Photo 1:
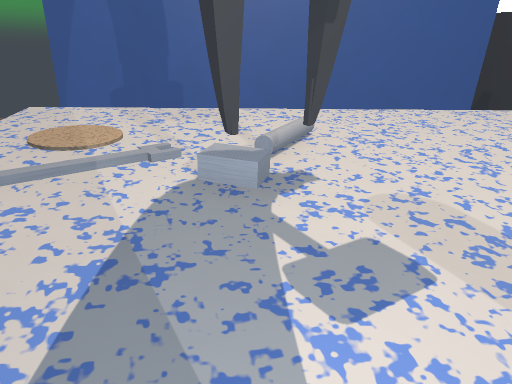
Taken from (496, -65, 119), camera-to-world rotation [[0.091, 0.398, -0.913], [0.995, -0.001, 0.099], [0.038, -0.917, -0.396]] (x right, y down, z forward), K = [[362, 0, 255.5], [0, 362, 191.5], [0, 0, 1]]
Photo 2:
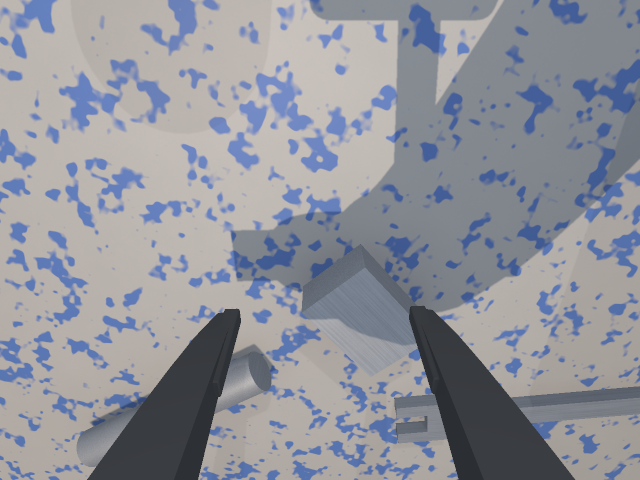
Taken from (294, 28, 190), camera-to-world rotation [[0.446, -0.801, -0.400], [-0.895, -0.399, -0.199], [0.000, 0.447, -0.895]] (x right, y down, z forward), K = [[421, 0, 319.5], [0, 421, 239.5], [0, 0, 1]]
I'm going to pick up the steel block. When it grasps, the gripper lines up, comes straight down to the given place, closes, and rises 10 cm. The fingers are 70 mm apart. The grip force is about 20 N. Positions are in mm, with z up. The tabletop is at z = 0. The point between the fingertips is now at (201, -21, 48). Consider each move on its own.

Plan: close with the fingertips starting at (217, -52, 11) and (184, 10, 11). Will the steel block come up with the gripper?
No.

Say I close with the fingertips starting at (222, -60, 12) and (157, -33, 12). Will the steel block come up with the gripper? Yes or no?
Yes

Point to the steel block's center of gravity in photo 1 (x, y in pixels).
(234, 164)
